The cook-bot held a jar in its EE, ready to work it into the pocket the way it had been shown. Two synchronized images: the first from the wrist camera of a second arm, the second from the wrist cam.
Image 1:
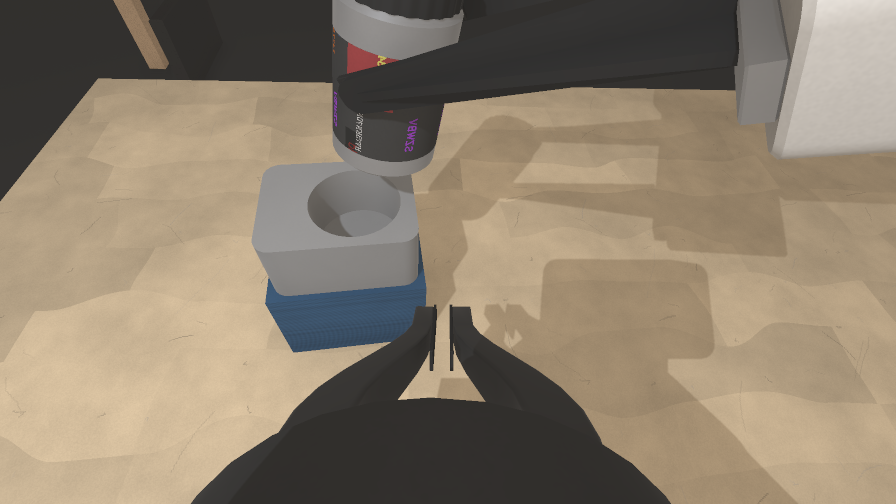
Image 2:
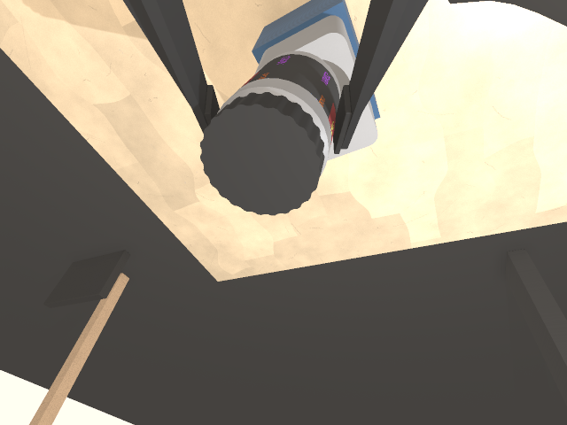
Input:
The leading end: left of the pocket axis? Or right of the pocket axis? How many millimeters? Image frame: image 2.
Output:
Left, 10 mm
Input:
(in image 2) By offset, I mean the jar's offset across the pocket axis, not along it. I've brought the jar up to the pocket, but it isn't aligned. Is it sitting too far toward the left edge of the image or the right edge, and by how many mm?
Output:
The left edge, 10 mm
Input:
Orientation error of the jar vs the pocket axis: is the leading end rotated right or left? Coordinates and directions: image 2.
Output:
Right
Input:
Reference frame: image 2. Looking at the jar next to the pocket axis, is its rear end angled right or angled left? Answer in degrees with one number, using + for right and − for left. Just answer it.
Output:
-7
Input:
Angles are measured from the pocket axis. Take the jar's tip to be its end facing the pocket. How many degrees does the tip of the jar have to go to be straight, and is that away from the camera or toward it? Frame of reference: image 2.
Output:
6°, toward the camera
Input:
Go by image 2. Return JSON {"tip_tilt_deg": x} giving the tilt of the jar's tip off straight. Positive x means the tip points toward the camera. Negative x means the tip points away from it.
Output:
{"tip_tilt_deg": -6}
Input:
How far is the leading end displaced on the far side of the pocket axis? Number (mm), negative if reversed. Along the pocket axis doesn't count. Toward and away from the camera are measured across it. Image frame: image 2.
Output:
-14
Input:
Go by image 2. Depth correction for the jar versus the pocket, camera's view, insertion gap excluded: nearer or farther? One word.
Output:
farther
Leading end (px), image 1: [384, 148]
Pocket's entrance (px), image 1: [354, 201]
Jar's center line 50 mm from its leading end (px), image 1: [396, 32]
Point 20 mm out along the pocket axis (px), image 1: [349, 171]
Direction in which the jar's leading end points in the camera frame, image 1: [-0.21, 0.65, 0.73]
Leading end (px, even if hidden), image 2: [297, 97]
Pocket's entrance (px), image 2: [314, 98]
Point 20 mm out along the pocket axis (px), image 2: [313, 112]
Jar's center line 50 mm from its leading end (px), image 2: [275, 136]
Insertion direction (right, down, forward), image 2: [0.10, -0.69, 0.72]
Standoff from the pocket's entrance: 31 mm
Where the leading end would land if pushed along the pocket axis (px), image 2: [301, 74]
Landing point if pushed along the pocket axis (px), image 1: [387, 197]
